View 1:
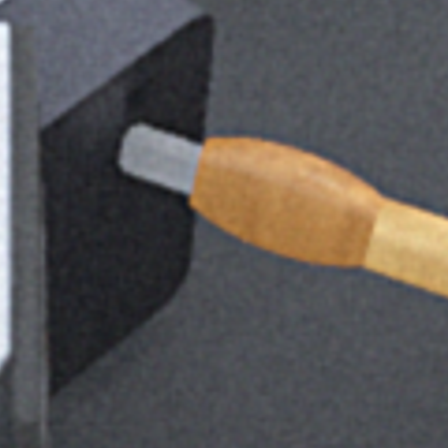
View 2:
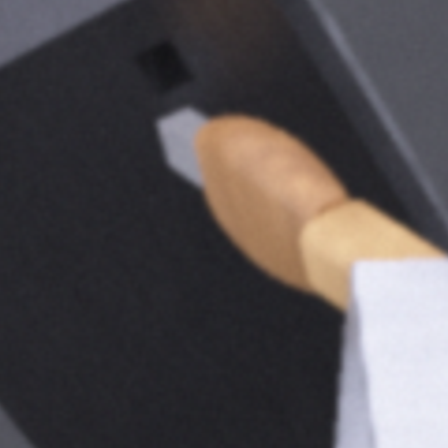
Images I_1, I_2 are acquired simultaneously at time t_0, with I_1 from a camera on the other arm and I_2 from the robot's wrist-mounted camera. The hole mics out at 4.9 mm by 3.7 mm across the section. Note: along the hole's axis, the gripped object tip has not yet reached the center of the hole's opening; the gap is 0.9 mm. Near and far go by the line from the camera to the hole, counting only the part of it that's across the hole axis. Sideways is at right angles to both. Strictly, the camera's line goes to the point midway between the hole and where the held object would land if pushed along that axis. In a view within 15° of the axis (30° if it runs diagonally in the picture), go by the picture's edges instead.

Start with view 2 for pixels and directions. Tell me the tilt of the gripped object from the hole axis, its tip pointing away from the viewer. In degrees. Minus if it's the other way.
+10
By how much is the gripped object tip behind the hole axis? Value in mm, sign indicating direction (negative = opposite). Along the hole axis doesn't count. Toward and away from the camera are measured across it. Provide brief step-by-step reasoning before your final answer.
View 2: tip at (174, 133), hole at (164, 68)
View 1: tip at (125, 145), hole at (137, 98)
Let g be the gap along the axis, d the offset away from view 2's camera, and s the offset to the right in view 2
s ≈ 0.0 mm
In view 2 it looks 5.9 mm out along the axis: 0.53 g + 0.85 d = 5.9
In view 1 it looks 2.5 mm out along the axis: 0.92 g + 0.26 d + 0.3 s = 2.5
Solving: g = 0.9 mm, d = 6.4 mm
Answer: +6.4
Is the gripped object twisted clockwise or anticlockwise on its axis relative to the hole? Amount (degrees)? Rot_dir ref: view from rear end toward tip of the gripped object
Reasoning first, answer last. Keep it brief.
Across its tip, its midline runs from (162, 138) to (186, 127)
Matched to the hole, that would run from (164, 141) to (184, 124)
So it's rolled about 18° clockwise
Answer: clockwise, 18°
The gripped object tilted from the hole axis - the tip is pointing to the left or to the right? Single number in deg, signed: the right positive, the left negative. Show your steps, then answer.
Tip at (174, 133)
30 mm back along its center line: (345, 250)
If it were straight, that would be at (205, 342)
The difference has a component of 151.8 px to the right
At about 12.79 px/mm, that's 151.8 / 12.79 = 11.9 mm
Its rear end leans asin(11.9 / 30) = 23° that way, so its tip points to the left
Answer: -23
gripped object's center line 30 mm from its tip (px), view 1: (383, 235)
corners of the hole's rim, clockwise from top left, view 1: (126, 94), (151, 75), (149, 101), (124, 120)
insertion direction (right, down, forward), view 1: [-0.68, -0.59, 0.43]
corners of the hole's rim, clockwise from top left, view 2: (132, 57), (169, 38), (196, 78), (159, 97)
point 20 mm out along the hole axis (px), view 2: (183, 197)
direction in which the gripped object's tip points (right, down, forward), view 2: [-0.41, -0.34, 0.85]
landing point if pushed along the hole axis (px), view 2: (173, 127)
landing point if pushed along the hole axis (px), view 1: (120, 140)
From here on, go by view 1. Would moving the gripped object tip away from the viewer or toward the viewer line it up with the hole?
toward
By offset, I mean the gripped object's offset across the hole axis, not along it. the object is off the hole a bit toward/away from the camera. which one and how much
away, 4.3 mm
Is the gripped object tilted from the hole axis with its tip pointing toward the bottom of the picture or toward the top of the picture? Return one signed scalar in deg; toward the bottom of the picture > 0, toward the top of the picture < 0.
+23
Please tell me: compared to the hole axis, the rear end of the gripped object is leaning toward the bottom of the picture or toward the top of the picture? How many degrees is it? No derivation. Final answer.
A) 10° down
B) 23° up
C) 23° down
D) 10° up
B
